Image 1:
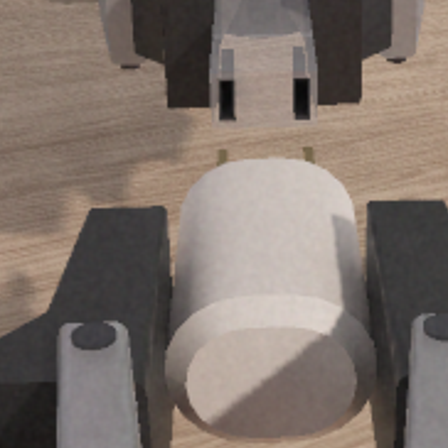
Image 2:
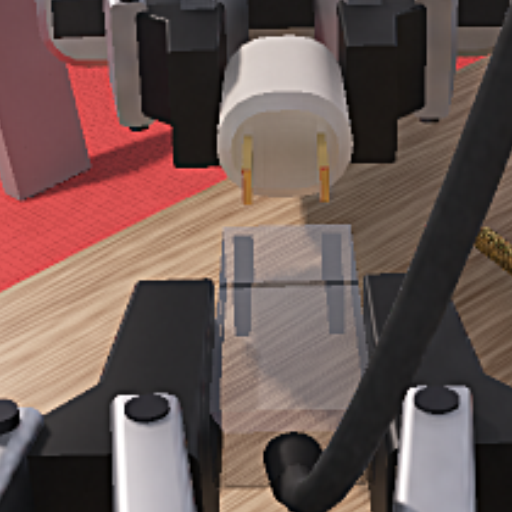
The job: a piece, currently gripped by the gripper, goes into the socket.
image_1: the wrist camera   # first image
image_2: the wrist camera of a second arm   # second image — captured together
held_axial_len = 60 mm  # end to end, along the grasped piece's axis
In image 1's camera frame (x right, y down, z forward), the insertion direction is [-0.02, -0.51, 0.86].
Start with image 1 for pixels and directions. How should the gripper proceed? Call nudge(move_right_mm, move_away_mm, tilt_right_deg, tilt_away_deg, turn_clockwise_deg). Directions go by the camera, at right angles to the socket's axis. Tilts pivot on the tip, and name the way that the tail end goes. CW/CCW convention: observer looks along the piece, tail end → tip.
nudge(0.0, 0.0, 0, 0, 0)
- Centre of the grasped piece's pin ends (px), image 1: (265, 165)
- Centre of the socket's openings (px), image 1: (264, 99)
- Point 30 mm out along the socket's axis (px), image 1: (266, 172)
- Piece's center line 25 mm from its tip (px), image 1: (267, 241)
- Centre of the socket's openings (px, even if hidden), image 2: (287, 257)
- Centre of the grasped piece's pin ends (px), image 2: (285, 186)
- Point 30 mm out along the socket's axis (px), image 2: (285, 181)
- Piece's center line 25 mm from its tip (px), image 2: (284, 135)
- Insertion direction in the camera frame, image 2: [0.02, 0.52, -0.85]
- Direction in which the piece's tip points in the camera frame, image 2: [0.02, 0.52, -0.85]
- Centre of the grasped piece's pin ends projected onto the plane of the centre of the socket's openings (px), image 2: (287, 257)
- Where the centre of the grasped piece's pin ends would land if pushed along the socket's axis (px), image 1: (264, 99)

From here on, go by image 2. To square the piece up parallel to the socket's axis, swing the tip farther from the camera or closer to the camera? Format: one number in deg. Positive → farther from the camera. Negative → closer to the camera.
0
